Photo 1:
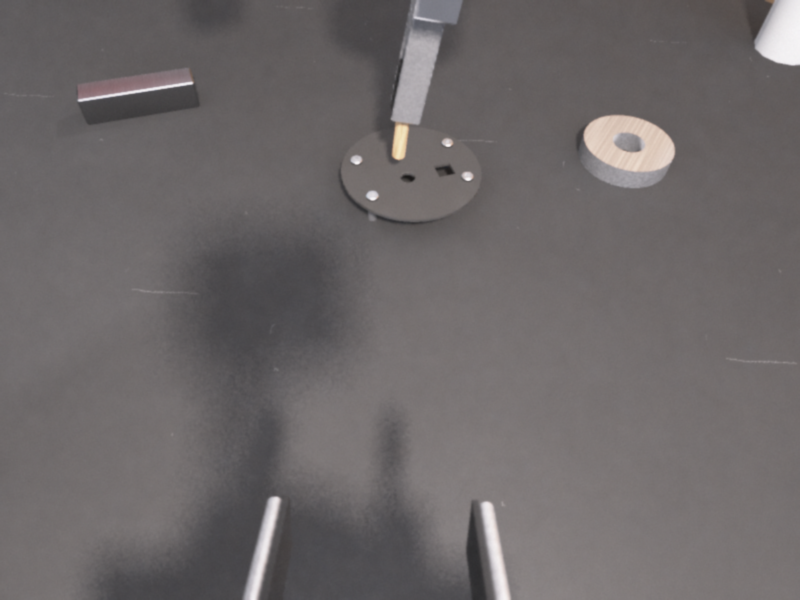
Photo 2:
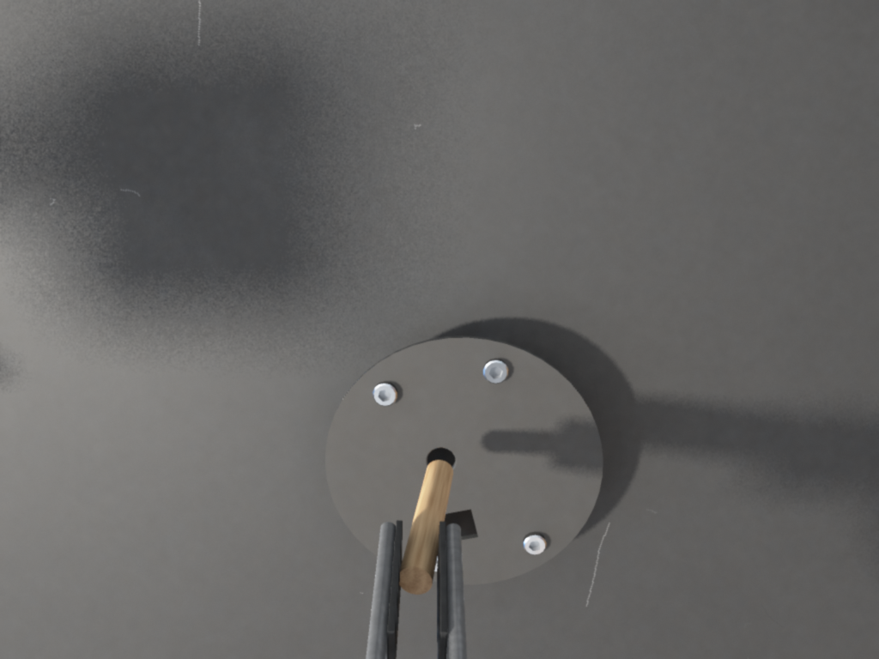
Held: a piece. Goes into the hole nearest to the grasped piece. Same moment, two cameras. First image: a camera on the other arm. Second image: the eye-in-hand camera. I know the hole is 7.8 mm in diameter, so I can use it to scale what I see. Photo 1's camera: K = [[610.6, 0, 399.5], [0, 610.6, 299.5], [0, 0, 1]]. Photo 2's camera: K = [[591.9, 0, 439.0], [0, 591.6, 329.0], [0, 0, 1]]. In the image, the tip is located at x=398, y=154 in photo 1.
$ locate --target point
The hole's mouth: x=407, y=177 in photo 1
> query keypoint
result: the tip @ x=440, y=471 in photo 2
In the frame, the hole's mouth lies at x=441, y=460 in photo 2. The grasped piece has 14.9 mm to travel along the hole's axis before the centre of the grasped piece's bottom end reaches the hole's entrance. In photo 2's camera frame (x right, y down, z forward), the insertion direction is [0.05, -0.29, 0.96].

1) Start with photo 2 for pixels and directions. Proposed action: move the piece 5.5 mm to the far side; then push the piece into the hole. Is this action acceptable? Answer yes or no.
No. Swing the piece's back end 5 degrees right and 4 degrees to the near side, pivoting on its tip. Then make that move, and guide it straight in.
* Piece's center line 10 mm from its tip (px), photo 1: x=400, y=139
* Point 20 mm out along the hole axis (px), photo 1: x=409, y=146
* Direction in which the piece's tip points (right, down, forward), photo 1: [-0.10, 0.55, 0.83]
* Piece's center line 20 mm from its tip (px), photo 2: x=427, y=524
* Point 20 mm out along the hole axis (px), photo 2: x=437, y=502
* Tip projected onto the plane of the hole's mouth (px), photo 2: x=442, y=442
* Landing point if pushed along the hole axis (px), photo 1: x=397, y=177
